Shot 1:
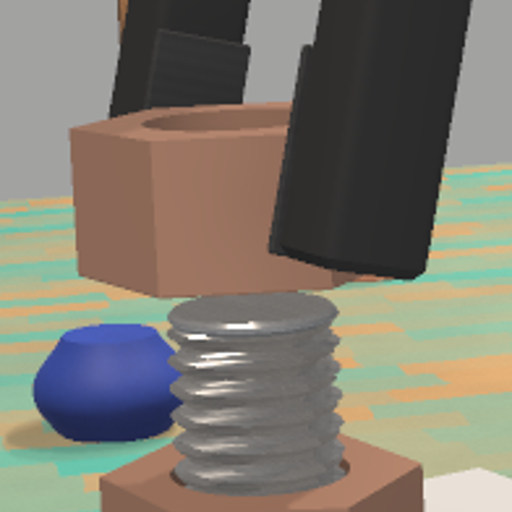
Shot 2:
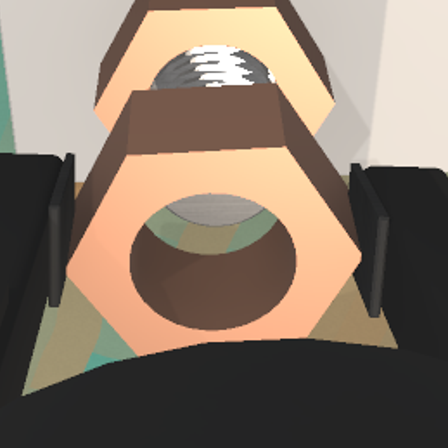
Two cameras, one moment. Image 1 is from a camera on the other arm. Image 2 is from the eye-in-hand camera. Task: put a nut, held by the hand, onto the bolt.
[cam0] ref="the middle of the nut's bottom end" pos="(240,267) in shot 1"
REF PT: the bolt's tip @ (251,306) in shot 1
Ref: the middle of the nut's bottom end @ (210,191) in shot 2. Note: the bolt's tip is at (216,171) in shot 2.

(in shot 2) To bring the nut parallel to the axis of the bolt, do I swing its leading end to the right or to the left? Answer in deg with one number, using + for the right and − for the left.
0
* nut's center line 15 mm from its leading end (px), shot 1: (234,159)
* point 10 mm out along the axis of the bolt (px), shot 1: (248,234)
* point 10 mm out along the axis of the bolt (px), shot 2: (218,203)
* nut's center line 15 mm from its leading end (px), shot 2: (212,243)
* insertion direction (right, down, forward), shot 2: [0.01, -0.53, 0.85]
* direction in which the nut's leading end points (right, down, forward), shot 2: [0.01, -0.53, 0.85]
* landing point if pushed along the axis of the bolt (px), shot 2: (209,175)
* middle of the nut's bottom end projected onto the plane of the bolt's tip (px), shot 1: (242,306)
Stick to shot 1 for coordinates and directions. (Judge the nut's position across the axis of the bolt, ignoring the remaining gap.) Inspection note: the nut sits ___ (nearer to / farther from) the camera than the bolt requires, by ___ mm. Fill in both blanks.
Farther from, 1 mm
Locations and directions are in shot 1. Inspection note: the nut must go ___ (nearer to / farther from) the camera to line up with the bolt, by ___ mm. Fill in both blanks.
Nearer to, 1 mm
